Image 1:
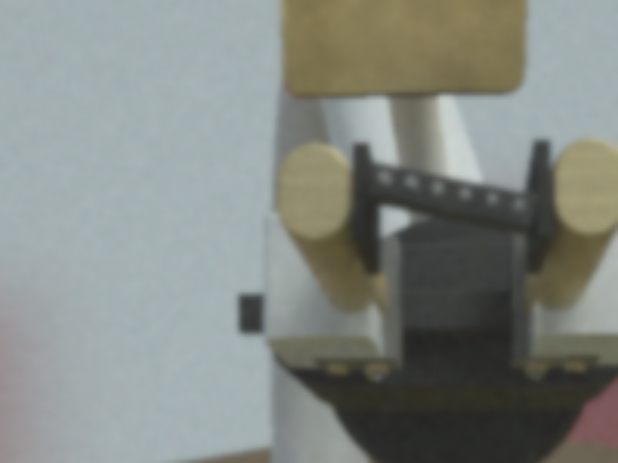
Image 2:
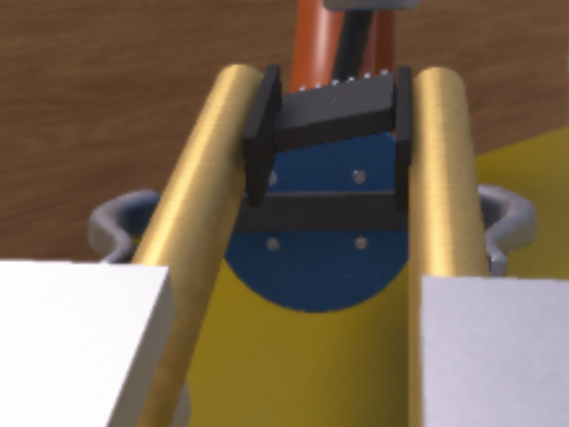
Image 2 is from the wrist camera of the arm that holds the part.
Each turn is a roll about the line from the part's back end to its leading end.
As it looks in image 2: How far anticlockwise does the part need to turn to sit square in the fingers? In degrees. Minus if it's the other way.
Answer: -13
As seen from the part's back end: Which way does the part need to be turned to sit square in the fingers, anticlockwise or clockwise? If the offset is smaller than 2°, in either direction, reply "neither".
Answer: Clockwise
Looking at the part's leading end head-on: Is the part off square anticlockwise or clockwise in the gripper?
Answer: Clockwise
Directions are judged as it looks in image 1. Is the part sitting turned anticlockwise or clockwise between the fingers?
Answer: Clockwise
